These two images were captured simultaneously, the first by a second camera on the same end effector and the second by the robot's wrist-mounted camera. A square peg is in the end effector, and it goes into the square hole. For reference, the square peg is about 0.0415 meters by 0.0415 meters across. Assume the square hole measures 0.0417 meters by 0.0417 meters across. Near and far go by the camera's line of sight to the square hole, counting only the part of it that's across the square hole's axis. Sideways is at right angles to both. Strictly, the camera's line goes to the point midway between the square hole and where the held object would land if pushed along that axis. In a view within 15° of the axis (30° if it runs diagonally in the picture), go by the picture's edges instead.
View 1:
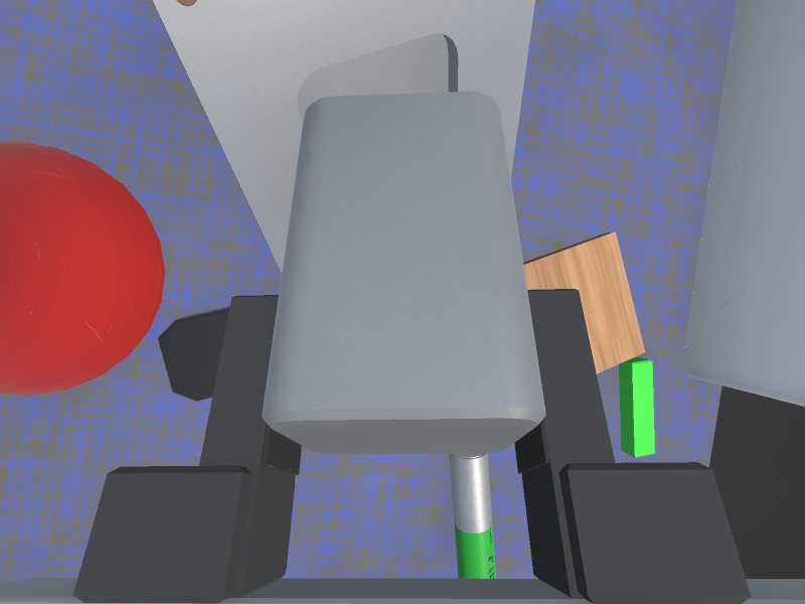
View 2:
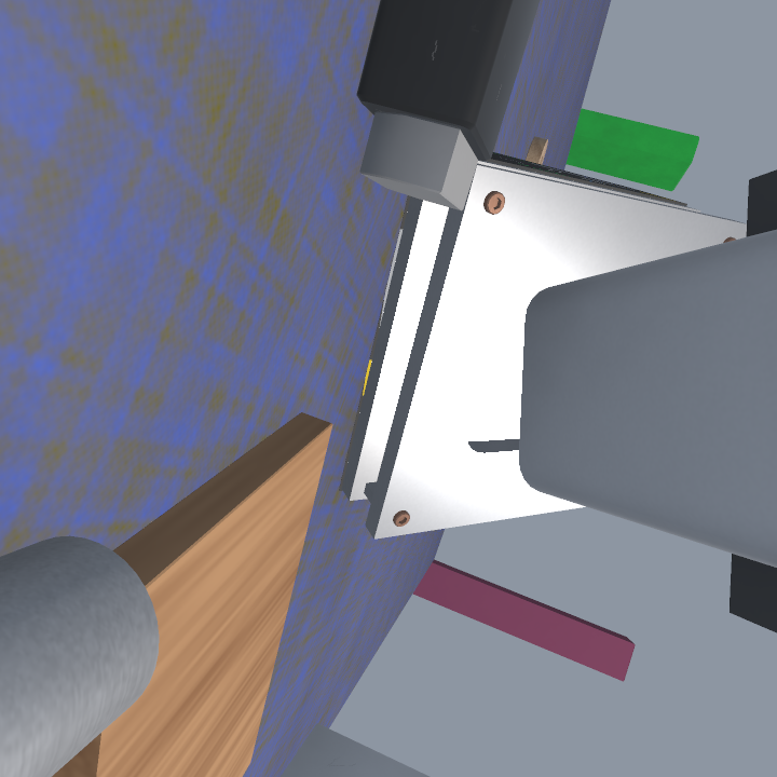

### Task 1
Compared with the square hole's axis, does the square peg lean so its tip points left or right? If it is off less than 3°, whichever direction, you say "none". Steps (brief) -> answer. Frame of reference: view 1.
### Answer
Tip at (404, 165)
50 mm back along its center line: (405, 365)
If it were straight, that would be at (531, 310)
The difference has a component of 131.8 px left
At about 5.44 px/mm, that's 131.8 / 5.44 = 24.2 mm
Its rear end leans asin(24.2 / 50) = 29° that way, so its tip points right
Final answer: right
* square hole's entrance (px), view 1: (388, 135)
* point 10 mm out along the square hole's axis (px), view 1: (405, 154)
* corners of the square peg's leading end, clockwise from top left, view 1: (304, 98), (498, 91), (475, 213), (337, 217)
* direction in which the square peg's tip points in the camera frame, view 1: [0.00, -0.90, 0.44]
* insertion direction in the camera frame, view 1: [-0.44, -0.69, 0.58]
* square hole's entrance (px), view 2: (558, 372)
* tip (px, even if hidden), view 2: (605, 392)
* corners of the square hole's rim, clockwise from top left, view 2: (517, 278), (654, 292), (589, 444), (459, 455)
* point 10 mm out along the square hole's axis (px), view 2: (588, 393)
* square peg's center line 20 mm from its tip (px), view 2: (679, 395)
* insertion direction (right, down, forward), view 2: [-0.44, -0.47, 0.76]
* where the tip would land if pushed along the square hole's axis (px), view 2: (561, 363)
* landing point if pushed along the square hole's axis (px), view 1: (380, 138)
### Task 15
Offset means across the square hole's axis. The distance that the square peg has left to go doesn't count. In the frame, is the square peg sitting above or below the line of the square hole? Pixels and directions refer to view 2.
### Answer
Above
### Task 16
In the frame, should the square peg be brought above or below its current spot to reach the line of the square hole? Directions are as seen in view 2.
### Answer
Below
